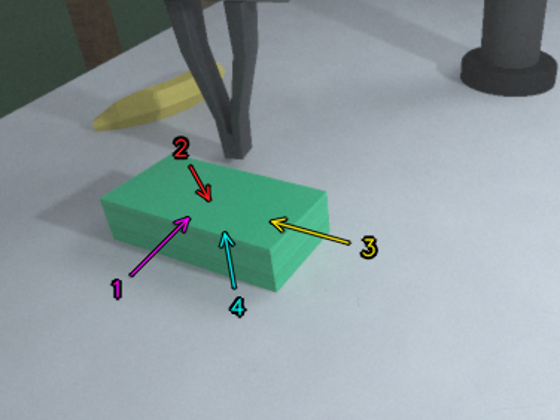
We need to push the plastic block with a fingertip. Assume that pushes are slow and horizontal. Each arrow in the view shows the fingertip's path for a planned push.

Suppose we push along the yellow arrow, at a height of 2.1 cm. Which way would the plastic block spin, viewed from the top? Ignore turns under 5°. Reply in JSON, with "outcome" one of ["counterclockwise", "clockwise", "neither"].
{"outcome": "neither"}
